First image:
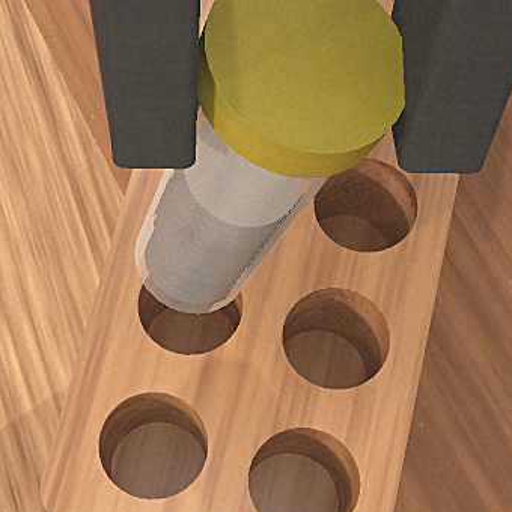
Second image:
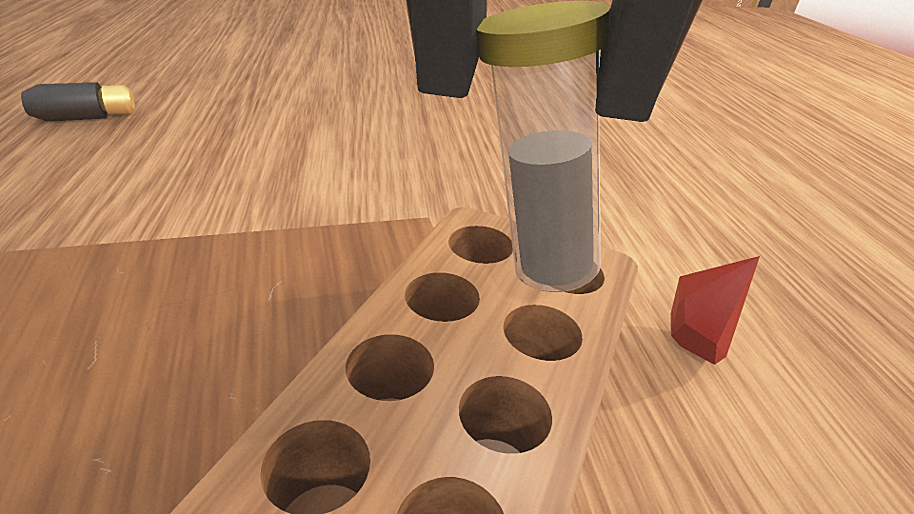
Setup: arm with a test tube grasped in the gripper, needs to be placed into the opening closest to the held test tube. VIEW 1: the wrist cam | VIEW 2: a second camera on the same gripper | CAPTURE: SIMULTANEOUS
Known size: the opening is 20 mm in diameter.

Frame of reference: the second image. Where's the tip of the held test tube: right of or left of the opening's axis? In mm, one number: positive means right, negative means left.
-0.1
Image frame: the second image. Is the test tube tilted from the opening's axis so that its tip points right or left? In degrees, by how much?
14° right
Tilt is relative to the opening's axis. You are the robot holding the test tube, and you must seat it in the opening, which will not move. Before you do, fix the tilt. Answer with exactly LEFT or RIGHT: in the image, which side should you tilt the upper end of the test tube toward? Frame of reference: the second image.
RIGHT
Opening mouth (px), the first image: [190, 304]
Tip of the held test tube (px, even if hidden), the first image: [190, 261]
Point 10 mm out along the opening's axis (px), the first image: [190, 284]
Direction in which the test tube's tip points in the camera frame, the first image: [-0.21, 0.23, 0.95]
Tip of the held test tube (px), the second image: [557, 268]
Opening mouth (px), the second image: [542, 331]
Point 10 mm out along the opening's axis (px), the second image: [550, 301]
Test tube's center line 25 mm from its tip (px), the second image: [550, 169]
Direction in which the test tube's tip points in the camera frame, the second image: [0.16, 0.81, 0.56]
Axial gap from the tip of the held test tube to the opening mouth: 19.8 mm
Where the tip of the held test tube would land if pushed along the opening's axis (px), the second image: [542, 331]
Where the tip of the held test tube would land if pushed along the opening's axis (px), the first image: [191, 304]
